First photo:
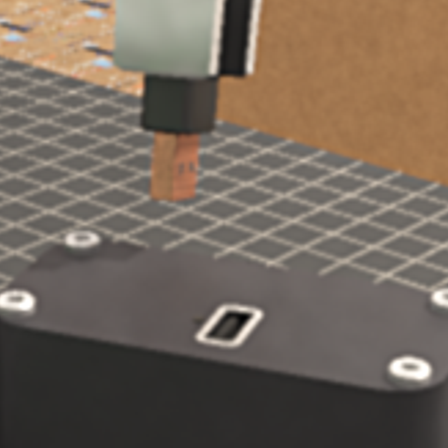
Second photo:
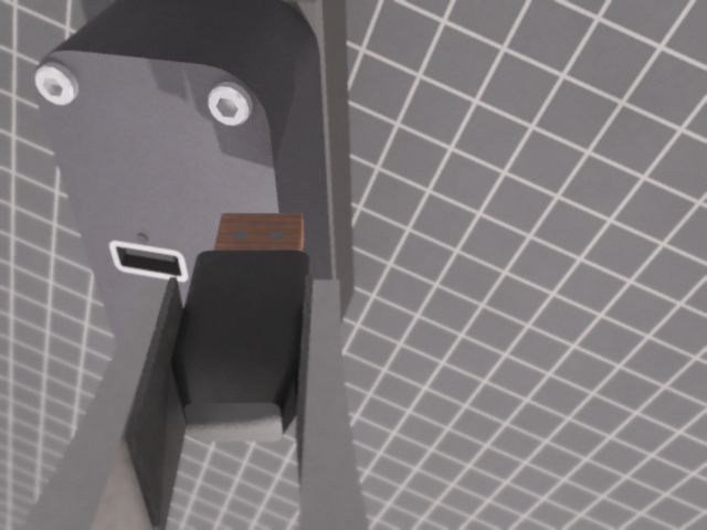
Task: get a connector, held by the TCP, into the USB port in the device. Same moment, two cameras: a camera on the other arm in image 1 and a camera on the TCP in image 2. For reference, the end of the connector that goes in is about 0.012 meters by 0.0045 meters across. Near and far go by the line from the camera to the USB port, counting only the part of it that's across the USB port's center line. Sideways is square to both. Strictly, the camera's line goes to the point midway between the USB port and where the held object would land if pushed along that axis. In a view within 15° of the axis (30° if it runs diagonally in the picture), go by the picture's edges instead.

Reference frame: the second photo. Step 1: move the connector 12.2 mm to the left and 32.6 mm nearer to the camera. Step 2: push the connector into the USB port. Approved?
Not yet. That move goes the wrong way. Swing the connector's back end 12 deg to the left and 10 deg further from the camera, pivoting on its tip. Shift the connector 12.2 mm to the left and 32.6 mm further from the camera. Then guide it straight in.
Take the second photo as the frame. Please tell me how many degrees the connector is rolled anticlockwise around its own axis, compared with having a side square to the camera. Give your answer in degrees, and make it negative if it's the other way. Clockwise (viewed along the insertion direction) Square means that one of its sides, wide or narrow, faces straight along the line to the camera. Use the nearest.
11
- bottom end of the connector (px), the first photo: (172, 198)
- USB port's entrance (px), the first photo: (229, 325)
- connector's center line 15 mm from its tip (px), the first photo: (178, 114)
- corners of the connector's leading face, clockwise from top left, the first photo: (148, 199), (172, 194), (195, 197), (172, 202)
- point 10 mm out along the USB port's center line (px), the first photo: (231, 270)
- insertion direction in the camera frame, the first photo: [-0.02, 0.92, 0.40]
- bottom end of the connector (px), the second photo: (263, 224)
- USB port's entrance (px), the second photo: (148, 261)
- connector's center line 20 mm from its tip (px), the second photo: (249, 315)
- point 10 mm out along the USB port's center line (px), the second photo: (122, 297)
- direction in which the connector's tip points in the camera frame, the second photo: [-0.01, -0.63, 0.78]
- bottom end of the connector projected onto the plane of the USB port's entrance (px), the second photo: (283, 189)
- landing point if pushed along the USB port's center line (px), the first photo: (171, 246)
